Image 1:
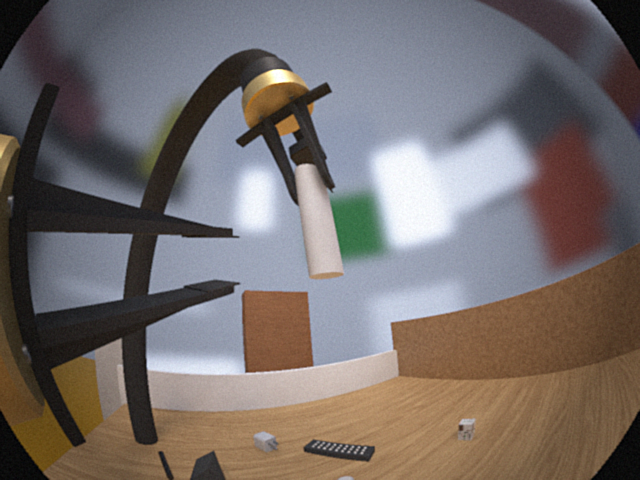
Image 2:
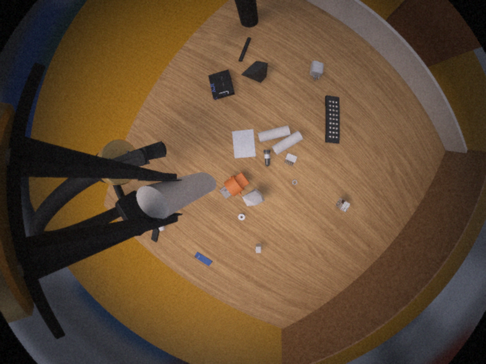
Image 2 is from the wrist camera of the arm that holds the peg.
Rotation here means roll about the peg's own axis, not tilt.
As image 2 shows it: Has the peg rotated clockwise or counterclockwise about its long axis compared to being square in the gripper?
Clockwise
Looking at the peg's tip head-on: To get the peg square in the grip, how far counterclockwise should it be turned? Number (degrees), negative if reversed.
-21
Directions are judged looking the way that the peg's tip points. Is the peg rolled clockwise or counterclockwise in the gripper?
Clockwise
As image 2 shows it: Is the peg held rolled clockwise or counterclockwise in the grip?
Clockwise
